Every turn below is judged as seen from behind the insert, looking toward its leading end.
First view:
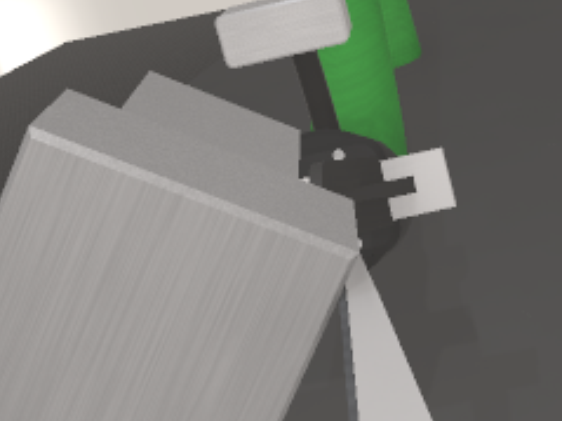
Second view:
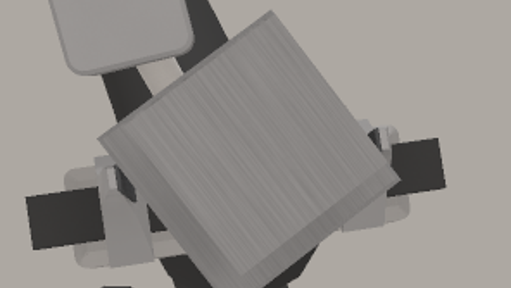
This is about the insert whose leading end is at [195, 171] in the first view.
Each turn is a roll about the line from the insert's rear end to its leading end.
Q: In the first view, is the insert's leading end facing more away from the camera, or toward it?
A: Away
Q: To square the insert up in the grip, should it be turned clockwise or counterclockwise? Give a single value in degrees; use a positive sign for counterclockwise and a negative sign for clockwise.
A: 29
